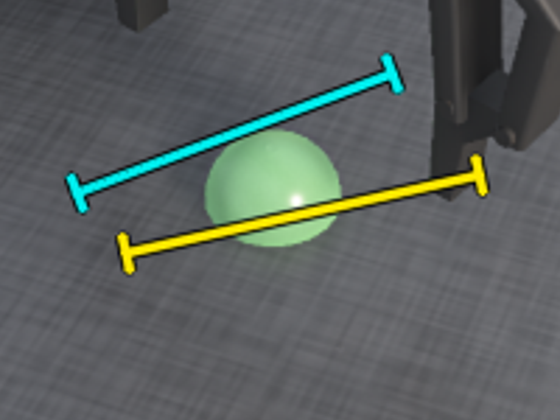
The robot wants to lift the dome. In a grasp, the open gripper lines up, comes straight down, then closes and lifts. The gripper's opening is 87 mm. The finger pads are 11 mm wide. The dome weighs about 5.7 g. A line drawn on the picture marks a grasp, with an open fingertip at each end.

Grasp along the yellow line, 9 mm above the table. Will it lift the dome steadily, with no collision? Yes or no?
No
